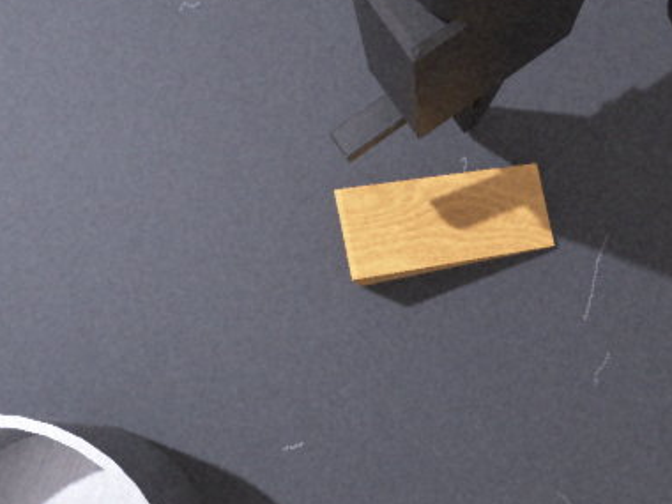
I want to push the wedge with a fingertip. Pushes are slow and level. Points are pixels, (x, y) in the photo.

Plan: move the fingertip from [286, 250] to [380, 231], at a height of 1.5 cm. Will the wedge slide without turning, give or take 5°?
Yes.
